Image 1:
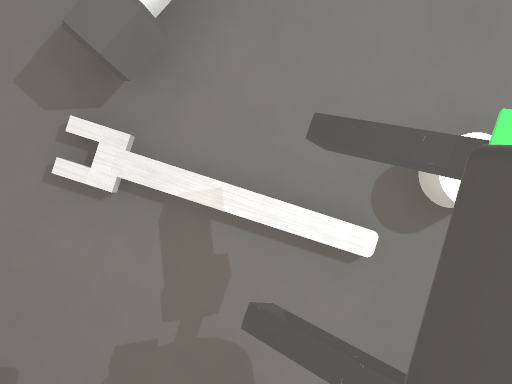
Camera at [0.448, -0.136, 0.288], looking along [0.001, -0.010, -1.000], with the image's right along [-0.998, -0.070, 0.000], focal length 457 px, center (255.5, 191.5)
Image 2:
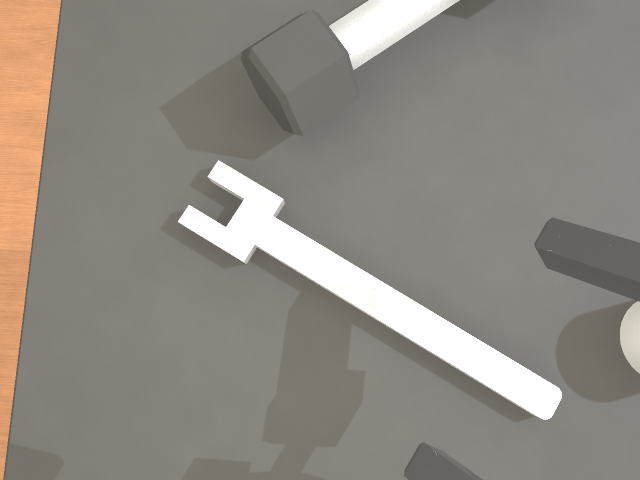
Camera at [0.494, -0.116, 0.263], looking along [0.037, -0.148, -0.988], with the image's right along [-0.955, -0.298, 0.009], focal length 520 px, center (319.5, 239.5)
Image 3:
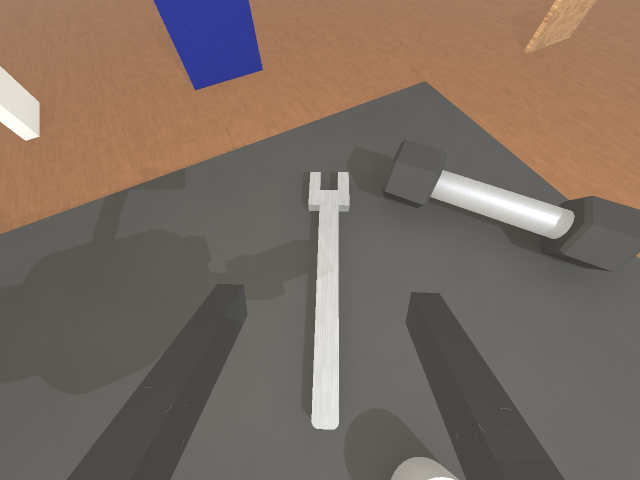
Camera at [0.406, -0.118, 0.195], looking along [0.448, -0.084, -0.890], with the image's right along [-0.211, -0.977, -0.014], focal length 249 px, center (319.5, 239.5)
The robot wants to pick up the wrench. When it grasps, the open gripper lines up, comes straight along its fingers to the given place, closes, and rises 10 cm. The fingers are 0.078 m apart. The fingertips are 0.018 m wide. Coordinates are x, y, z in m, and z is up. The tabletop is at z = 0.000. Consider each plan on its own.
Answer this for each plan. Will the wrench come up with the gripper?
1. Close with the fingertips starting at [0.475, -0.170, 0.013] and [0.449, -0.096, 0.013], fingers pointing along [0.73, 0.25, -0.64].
No
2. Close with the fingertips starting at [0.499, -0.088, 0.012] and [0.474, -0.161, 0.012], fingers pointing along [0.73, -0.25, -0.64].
Yes
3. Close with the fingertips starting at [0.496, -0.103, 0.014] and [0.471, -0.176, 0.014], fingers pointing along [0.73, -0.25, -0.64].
Yes
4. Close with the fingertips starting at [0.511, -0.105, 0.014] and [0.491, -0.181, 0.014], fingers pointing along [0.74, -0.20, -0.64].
Yes
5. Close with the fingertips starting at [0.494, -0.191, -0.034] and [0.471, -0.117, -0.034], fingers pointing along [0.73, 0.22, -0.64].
No
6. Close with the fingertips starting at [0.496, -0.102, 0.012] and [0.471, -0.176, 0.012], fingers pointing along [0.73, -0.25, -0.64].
Yes
